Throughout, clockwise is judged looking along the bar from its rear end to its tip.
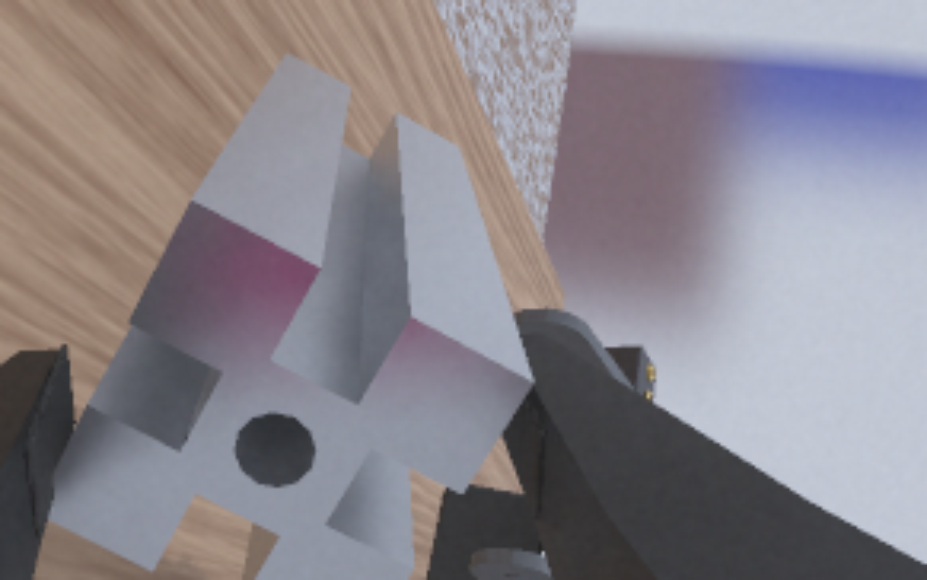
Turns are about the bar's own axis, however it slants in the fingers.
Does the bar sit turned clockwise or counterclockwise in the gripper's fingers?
clockwise
